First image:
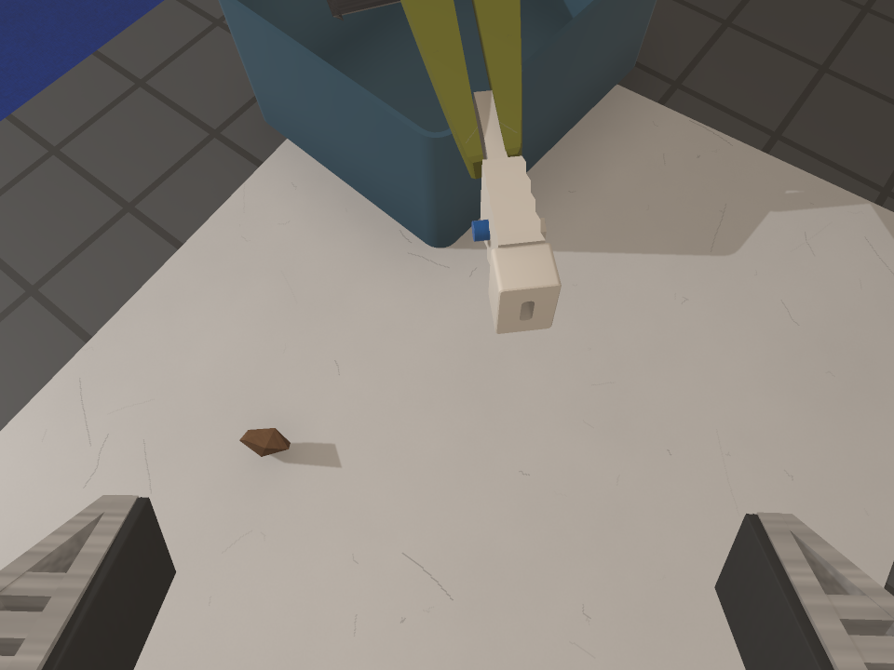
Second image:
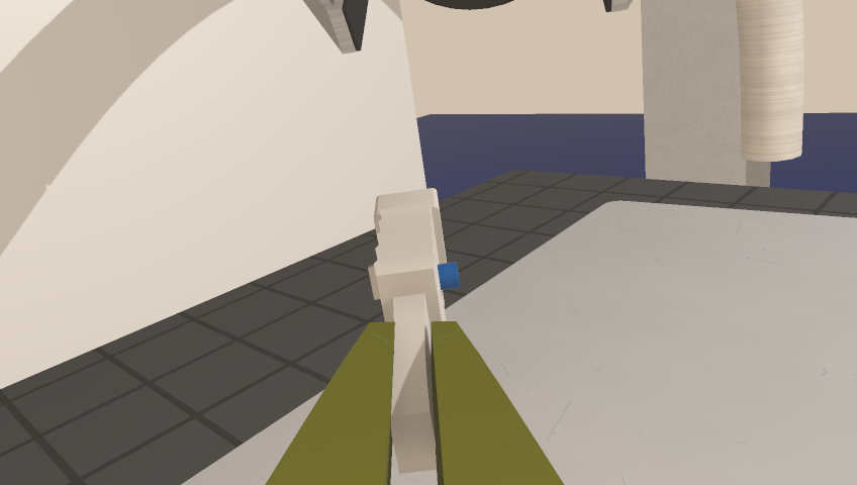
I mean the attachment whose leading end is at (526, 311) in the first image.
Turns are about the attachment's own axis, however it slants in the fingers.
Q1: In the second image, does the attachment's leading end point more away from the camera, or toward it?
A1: Away

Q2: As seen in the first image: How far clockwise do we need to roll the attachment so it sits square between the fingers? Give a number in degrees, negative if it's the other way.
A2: -8

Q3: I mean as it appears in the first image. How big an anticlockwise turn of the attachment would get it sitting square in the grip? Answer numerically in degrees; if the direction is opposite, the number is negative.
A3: 8
